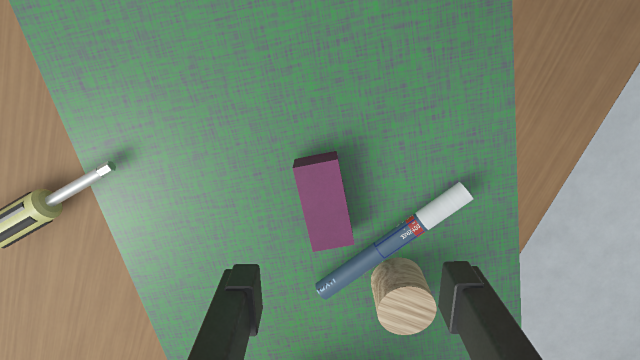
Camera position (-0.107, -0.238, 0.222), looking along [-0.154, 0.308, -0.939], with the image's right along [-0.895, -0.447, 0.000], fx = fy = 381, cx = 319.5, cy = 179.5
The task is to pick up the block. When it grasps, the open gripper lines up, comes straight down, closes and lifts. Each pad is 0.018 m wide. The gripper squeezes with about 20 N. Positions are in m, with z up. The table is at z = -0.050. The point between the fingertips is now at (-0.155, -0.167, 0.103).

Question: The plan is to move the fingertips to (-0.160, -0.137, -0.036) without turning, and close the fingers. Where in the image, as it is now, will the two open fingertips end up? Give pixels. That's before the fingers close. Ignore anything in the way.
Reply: (278, 205) and (367, 203)

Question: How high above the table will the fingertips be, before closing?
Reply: 0.014 m

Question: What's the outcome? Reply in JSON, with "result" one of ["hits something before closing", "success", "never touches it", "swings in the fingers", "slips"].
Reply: {"result": "success"}
